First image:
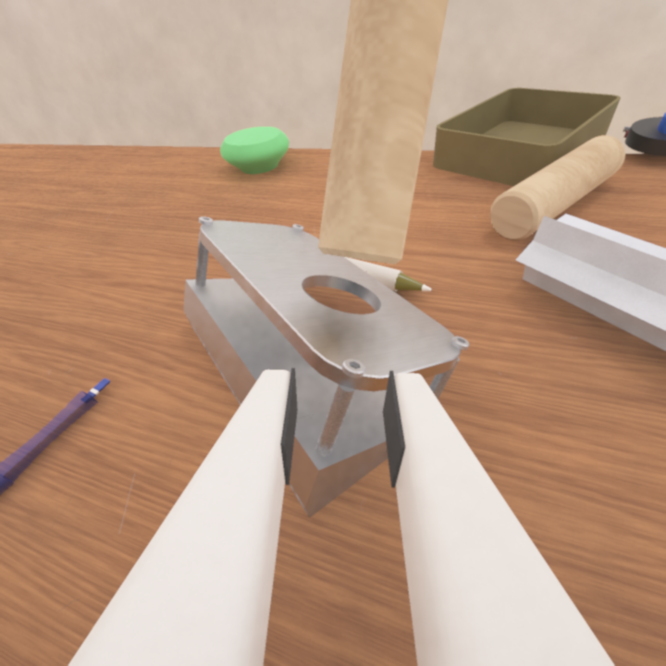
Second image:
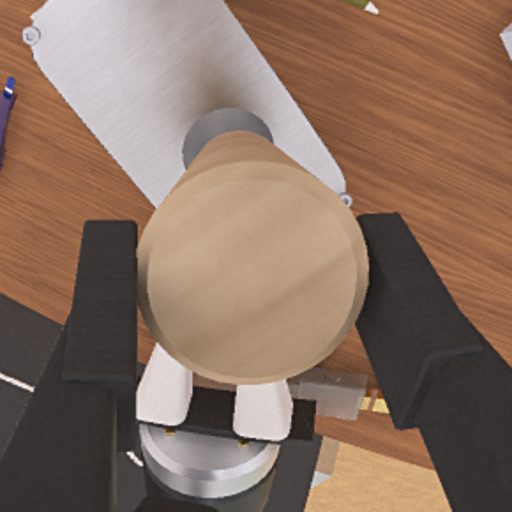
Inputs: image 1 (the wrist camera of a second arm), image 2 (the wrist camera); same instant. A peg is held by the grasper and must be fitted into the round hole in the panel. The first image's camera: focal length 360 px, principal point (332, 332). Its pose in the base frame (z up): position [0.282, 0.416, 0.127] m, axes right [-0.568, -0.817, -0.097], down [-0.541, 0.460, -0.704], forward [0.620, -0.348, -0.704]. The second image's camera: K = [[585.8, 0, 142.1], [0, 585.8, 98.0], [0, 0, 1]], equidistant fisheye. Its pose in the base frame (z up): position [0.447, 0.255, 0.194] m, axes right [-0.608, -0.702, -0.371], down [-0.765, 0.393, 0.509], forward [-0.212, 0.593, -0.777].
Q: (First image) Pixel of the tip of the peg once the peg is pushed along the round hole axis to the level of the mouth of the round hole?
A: (346, 297)

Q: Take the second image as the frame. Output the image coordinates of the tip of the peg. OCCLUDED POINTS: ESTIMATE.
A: (239, 177)

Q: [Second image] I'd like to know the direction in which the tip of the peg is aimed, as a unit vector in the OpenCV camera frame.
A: [0.15, 0.02, 0.99]

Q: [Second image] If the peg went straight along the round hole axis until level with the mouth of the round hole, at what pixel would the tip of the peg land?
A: (234, 158)

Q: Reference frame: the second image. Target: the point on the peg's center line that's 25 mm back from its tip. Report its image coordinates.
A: (240, 188)

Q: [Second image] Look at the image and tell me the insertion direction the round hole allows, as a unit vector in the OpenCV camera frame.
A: [0.04, -0.29, 0.96]

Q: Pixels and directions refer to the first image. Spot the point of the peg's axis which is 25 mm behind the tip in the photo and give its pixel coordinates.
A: (370, 185)

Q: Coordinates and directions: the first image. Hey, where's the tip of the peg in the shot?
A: (358, 259)

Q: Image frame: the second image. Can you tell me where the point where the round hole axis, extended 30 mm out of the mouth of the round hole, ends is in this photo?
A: (239, 191)

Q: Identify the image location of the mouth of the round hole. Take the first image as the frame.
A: (341, 293)

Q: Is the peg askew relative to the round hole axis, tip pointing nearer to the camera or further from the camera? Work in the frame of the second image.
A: Further

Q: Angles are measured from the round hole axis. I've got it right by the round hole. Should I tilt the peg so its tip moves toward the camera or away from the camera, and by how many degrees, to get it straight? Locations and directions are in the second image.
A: Tip toward the camera, 19°

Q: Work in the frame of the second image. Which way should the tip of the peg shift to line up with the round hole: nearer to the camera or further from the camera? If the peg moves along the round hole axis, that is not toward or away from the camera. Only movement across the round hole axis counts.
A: Nearer

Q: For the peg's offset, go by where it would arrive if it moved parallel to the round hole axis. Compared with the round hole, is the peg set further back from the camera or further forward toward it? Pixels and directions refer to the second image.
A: Further back

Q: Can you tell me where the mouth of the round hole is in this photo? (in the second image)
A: (228, 152)
